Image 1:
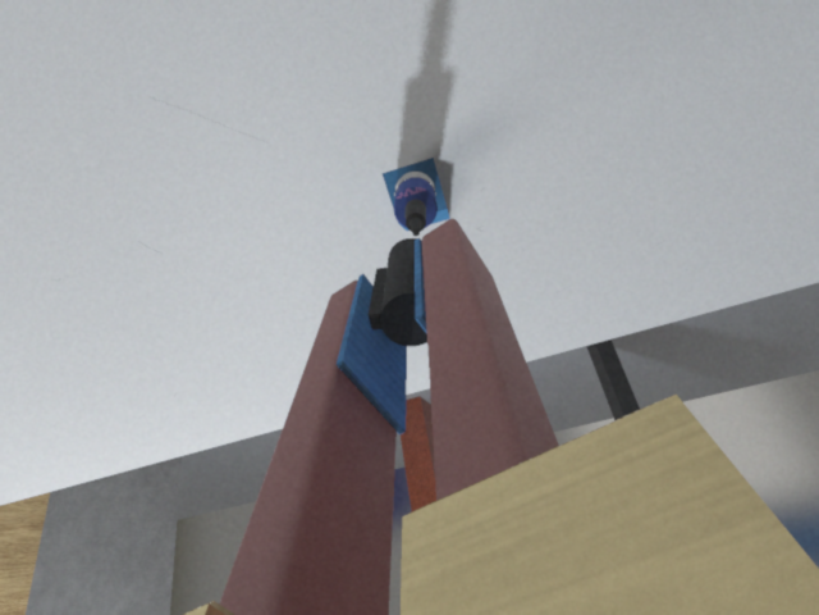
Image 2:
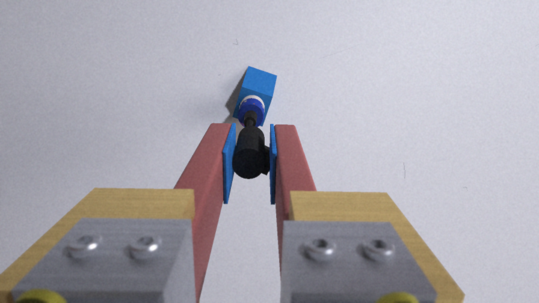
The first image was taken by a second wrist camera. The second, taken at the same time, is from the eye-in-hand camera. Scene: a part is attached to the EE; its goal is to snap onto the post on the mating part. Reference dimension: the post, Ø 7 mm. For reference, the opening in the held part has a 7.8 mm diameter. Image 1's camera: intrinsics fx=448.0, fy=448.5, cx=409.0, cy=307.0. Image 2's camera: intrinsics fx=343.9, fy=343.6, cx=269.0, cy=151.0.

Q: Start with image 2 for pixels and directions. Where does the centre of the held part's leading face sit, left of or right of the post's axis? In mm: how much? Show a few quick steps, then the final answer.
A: Leading end at (251, 138), post at (249, 127)
Gap along the axis ≈ 17.8 mm
Pushed straight on, it lands at (252, 127)
Its miss has a component of 3.5 px right
Scale that way ≈ 2.06 px/mm
Offset = 3.5 / 2.06 = 1.7 mm
Answer: right, 1.7 mm
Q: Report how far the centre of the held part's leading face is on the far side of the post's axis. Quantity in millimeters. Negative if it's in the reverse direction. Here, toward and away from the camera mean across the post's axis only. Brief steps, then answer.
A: Image 2: leading end at (251, 138), post at (249, 127)
Image 1: leading end at (411, 259), post at (416, 233)
Let g be the gap along the axis, d the offset away from image 2's camera, and s the offset to the right in image 2
s ≈ 1.7 mm
In image 2 it looks 4.4 mm out along the axis: 0.27 g + 0.96 d - 0.02 s = 4.4
In image 1 it looks 6.6 mm out along the axis: 0.32 g - 0.86 d + 0.41 s = 6.6
Solving: g = 17.6 mm, d = -0.3 mm
Answer: -0.3
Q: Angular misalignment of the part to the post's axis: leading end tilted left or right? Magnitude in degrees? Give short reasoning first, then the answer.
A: Leading end at (251, 138)
30 mm back along its center line: (248, 163)
If it were straight, that would be at (248, 163)
The difference has a component of 0.0 px left
At about 2.81 px/mm, that's 0.0 / 2.81 = 0.0 mm
Its back end leans asin(0.0 / 30) = 0° that way
Answer: 0°
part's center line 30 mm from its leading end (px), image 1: (410, 318)
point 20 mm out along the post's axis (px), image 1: (416, 259)
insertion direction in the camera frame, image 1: [0.01, -0.47, 0.88]
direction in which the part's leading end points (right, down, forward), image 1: [0.01, -0.47, 0.88]
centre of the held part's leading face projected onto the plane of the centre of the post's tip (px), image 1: (411, 236)
